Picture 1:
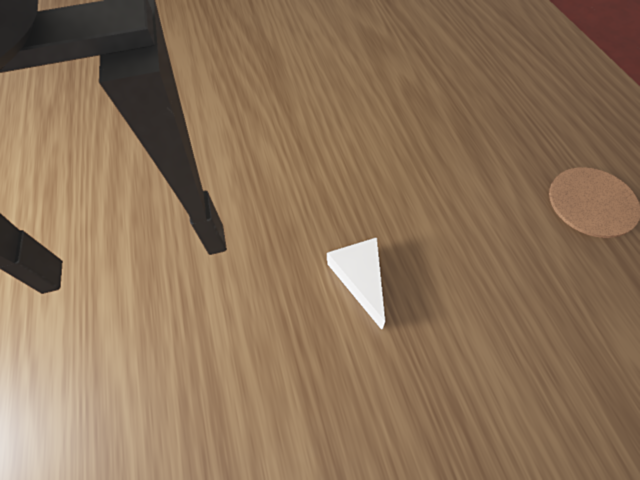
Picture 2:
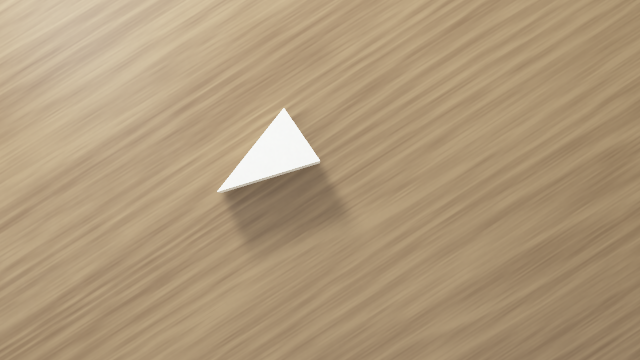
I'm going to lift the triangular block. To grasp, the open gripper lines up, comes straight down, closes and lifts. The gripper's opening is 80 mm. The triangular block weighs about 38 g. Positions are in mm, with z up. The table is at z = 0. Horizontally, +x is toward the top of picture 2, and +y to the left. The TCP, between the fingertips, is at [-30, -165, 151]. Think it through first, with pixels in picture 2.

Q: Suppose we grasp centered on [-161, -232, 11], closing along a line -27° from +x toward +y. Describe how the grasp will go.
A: Open fingertips: [221, 217] and [270, 125]
Their height above the table: 11 mm
Way in: a finger hits the triangular block at [280, 127].
Answer: A finger hits the triangular block on the way in.
